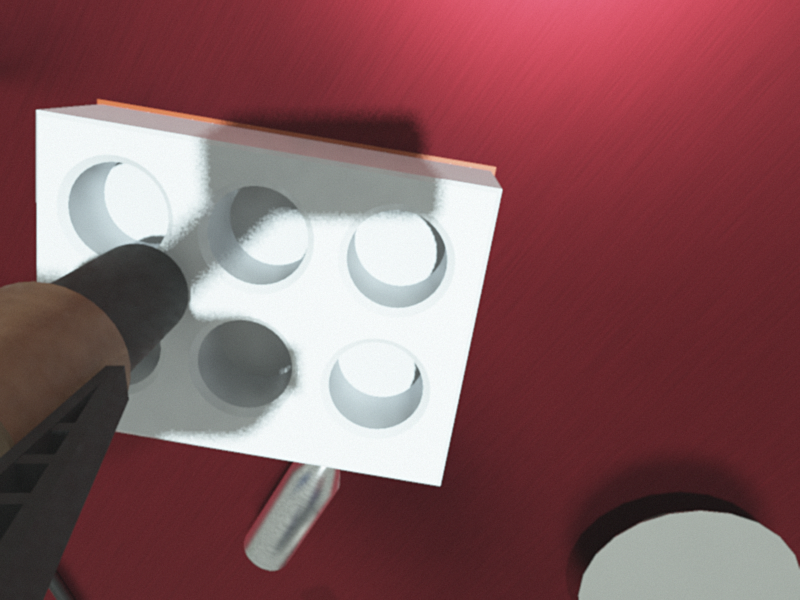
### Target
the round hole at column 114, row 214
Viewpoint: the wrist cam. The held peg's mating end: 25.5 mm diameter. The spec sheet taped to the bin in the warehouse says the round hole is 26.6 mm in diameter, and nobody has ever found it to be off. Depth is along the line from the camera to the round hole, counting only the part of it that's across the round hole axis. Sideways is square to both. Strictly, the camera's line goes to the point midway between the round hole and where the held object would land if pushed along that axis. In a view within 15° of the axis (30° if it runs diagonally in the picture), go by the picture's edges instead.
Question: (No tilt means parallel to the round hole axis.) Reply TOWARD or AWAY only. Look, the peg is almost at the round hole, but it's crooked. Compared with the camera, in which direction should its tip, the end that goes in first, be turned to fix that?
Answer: TOWARD

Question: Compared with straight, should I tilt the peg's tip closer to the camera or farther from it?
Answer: Closer to the camera.

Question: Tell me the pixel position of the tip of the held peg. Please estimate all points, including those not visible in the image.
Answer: (142, 288)

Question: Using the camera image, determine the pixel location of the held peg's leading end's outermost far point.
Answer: (109, 307)

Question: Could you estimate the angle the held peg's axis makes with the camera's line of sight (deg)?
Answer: 26

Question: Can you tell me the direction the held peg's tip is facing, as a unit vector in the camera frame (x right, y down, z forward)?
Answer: [0.01, -0.30, 0.95]

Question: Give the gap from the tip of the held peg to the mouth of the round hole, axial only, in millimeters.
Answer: 3

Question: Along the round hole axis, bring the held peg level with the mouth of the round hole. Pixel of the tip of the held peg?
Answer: (146, 286)

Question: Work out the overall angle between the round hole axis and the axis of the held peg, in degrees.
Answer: 2
